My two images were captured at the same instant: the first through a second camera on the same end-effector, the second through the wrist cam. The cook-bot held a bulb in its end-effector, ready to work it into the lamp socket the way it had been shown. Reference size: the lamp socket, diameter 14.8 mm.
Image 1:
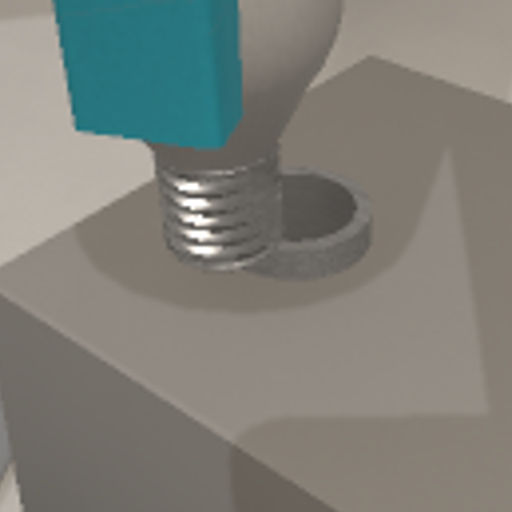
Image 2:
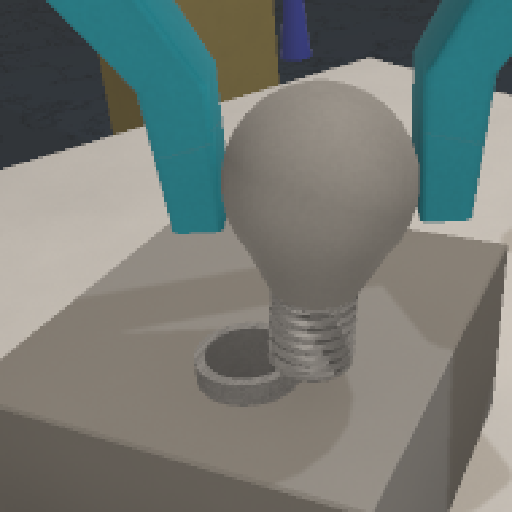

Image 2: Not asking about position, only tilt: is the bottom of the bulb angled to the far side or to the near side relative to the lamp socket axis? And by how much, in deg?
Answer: Far side, 1°
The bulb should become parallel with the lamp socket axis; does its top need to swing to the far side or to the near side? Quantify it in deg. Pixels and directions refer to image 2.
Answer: Far side, 1°
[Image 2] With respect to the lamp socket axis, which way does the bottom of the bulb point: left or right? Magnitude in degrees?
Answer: Left, 5°
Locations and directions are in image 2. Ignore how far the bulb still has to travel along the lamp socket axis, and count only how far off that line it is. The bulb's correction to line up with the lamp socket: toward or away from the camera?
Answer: Away
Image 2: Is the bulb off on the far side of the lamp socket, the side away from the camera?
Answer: No
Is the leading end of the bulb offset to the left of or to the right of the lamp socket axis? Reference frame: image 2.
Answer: Right
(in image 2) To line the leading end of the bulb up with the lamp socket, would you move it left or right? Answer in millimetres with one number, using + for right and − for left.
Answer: -10.4
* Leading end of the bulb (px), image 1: (224, 235)
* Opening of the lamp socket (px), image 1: (294, 206)
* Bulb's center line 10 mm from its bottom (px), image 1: (217, 164)
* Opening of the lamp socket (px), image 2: (247, 352)
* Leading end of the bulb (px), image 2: (310, 358)
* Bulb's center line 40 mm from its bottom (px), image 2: (323, 121)
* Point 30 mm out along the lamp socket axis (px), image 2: (229, 189)
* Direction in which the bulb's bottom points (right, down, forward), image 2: [-0.03, 0.83, 0.56]
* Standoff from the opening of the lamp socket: 1.9 mm
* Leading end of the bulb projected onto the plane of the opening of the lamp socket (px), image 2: (311, 367)
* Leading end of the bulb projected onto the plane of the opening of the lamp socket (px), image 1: (225, 249)
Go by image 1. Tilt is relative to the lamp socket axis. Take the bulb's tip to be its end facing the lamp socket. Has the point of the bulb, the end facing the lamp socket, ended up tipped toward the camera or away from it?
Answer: Away from it
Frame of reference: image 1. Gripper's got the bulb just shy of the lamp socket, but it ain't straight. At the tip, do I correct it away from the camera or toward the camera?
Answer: Toward
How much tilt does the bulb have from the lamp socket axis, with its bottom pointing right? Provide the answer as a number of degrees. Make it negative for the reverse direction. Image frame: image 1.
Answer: 2
